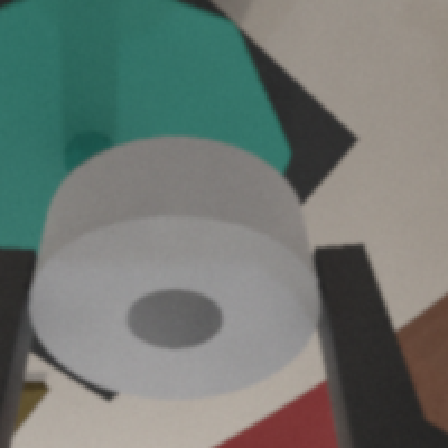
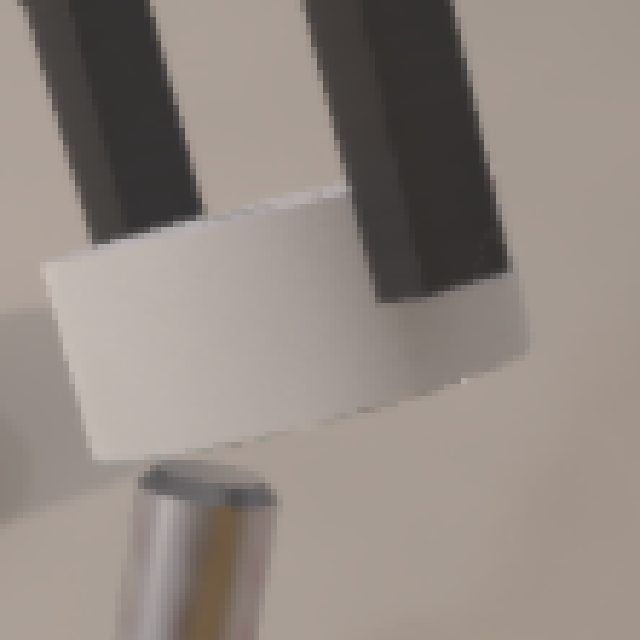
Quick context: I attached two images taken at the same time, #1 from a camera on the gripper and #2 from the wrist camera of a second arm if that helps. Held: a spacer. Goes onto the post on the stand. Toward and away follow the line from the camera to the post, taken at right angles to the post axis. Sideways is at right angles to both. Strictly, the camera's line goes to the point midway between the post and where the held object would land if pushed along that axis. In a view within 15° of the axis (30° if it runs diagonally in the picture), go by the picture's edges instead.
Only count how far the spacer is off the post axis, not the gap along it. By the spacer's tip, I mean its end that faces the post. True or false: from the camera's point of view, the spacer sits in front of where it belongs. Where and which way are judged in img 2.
True
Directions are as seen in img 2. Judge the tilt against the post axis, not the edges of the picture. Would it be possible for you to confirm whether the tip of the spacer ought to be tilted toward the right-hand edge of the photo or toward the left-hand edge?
It ought to be tilted toward the left-hand edge.
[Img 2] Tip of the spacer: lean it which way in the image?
Left
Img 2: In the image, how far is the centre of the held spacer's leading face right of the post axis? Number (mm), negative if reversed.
9.9
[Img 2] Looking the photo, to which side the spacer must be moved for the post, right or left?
Left
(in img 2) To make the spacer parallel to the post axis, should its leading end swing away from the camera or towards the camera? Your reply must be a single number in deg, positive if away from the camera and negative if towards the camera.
3
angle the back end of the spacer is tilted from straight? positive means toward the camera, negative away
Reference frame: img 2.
-3°
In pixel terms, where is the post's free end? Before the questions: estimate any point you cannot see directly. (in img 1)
[136, 258]
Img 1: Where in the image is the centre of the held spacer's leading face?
[175, 237]
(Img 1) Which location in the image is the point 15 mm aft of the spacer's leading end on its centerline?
[175, 294]
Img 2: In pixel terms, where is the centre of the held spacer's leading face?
[316, 399]
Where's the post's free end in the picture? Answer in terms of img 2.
[211, 472]
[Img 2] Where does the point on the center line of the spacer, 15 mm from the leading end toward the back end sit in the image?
[281, 262]
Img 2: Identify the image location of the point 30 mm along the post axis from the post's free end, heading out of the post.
[253, 195]
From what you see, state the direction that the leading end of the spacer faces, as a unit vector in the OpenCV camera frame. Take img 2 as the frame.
[0.24, 0.96, 0.11]
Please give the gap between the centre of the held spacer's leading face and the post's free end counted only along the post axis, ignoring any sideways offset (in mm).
9.6
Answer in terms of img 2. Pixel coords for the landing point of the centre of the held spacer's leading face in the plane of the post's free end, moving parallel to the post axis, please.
[302, 487]
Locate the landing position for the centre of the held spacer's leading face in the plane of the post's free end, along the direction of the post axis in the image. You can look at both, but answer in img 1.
[164, 219]
